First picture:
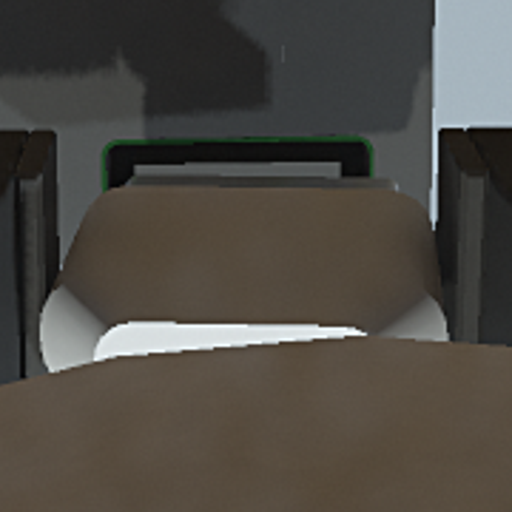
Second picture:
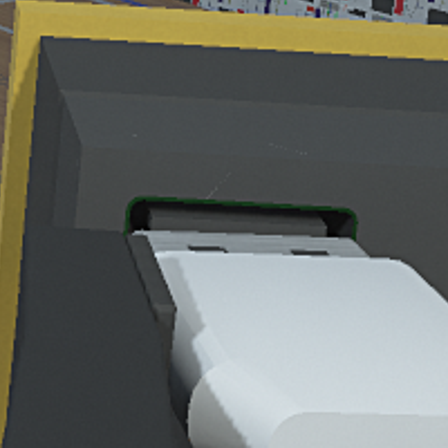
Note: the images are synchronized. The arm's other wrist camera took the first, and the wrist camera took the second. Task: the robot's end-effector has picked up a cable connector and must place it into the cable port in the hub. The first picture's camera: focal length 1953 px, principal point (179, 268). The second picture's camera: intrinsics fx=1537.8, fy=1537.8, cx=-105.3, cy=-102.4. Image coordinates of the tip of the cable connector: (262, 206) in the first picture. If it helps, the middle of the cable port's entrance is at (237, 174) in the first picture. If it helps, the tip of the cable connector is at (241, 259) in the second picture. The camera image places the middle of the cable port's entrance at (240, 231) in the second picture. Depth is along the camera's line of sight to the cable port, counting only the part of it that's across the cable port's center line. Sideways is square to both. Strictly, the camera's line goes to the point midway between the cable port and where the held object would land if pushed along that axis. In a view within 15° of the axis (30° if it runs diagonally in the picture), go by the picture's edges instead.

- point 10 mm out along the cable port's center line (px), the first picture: (239, 200)
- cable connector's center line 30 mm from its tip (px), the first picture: (245, 319)
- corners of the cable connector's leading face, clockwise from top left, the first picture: (127, 173), (399, 177), (397, 238), (128, 234)
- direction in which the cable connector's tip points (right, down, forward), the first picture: [0.08, -0.32, 0.94]
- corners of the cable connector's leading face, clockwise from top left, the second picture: (129, 228), (356, 237), (350, 289), (124, 281)
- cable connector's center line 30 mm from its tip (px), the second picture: (345, 393)
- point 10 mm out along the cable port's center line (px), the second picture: (261, 270)
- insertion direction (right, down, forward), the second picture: [-0.01, -0.20, 0.98]
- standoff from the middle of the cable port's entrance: 9 mm
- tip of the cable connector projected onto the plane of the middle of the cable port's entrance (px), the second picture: (222, 224)
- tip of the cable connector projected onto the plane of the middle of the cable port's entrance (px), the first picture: (259, 181)

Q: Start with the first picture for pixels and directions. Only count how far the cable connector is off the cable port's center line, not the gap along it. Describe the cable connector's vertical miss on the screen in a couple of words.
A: Too far down

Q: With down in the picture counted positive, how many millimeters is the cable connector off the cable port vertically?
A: 1 mm

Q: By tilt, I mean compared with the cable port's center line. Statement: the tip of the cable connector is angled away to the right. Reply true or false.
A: true

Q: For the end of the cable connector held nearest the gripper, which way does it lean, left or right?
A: left

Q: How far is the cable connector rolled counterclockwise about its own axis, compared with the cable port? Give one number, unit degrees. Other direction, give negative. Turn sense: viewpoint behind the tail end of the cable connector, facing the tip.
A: -0.6

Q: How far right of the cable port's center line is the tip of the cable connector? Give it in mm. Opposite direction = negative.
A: 2

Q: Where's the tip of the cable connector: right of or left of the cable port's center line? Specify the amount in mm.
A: right, 2 mm

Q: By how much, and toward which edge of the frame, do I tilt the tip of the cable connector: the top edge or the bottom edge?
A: 2.5° toward the bottom edge

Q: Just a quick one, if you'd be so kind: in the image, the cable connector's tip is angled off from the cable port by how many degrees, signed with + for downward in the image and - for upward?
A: -2.5°

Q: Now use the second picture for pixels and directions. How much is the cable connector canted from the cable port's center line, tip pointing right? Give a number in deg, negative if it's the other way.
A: -4.8

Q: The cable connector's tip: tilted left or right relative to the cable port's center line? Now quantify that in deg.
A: left, 4.8°
